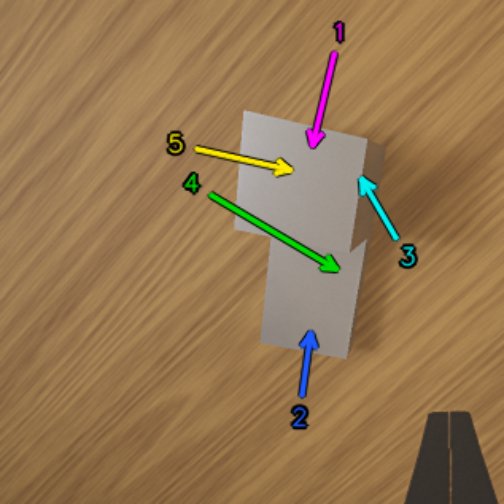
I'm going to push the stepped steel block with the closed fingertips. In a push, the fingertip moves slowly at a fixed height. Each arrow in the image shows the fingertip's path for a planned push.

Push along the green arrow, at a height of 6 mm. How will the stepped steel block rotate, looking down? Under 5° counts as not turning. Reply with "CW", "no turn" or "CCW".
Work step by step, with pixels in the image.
The push goes from [211, 195] to [336, 269].
In the image, it goes mostly right.
The center of mass is at [317, 217]. Projected to the push's height, it's at [326, 214].
The push's line passes below the center of mass.
Pushing right, below the center of mass, turns it counterclockwise.
Answer: CCW
